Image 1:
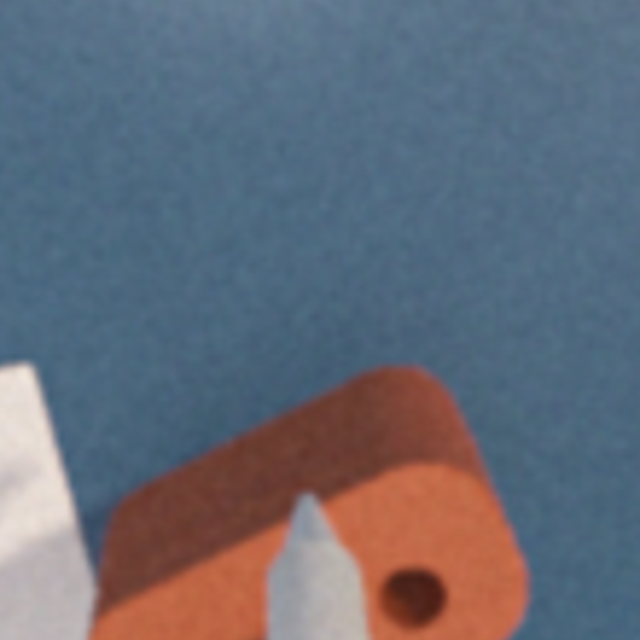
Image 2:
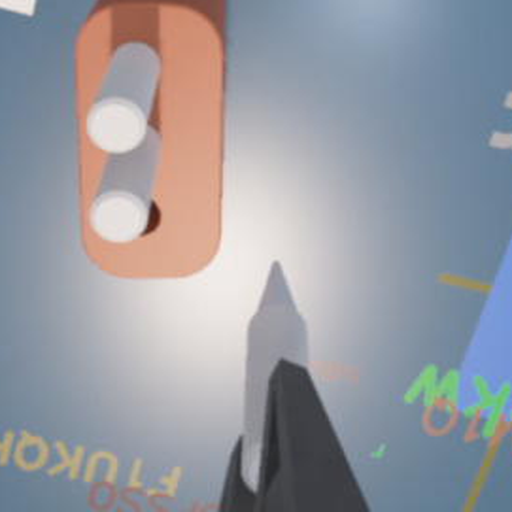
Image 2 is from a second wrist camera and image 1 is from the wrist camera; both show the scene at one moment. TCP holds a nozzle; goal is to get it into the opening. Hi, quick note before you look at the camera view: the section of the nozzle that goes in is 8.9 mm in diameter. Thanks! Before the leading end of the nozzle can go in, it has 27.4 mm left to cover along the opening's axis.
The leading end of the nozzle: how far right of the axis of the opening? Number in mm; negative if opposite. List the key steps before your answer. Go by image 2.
Tip at (276, 264), opening at (138, 216)
Gap along the axis ≈ 27.4 mm
Pushed straight in, it lands at (270, 203)
Its miss has a component of 131.3 px right
Scale that way ≈ 4.43 px/mm
Offset = 131.3 / 4.43 = 29.6 mm
=> 29.6
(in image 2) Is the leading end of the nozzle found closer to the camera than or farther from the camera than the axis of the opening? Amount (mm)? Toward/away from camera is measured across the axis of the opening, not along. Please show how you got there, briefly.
Image 2: tip at (276, 264), opening at (138, 216)
Image 1: tip at (307, 500), opening at (413, 598)
Let g be the gap along the axis, d the offset away from image 2's camera, and s the offset to the right in image 2
s ≈ 29.6 mm
In image 2 it looks 4.3 mm out along the axis: 0.45 g + 0.88 d - 0.13 s = 4.3
In image 1 it looks -9.9 mm across the axis (right is positive): 0.98 d - 0.17 s = -9.9
Solving: g = 27.8 mm, d = -5.0 mm
=> 5.0 mm closer
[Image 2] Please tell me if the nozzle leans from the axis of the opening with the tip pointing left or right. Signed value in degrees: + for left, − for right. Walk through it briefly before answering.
Tip at (276, 264)
30 mm back along its center line: (277, 349)
If it were straight, that would be at (283, 353)
The difference has a component of 6.5 px left
At about 5.91 px/mm, that's 6.5 / 5.91 = 1.1 mm
Its back end leans asin(1.1 / 30) = 2° that way, so its tip points right
=> -2
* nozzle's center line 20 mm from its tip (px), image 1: (312, 566)
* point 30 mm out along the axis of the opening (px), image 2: (124, 285)
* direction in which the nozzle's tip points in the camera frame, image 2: [0.00, -0.27, 0.96]
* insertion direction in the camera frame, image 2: [-0.03, -0.29, 0.95]
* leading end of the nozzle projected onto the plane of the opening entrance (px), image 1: (299, 433)
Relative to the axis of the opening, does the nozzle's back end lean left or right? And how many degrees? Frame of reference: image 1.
1 deg left
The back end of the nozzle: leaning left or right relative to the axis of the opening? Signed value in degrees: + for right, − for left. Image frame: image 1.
-1
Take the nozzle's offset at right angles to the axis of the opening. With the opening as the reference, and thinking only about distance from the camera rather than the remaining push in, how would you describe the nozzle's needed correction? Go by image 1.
Further from the camera
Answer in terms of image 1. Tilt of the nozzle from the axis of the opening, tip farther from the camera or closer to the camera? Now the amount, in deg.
2 deg closer
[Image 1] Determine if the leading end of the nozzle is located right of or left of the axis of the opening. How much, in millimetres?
11.5 mm left
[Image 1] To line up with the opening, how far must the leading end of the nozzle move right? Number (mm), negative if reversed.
11.5
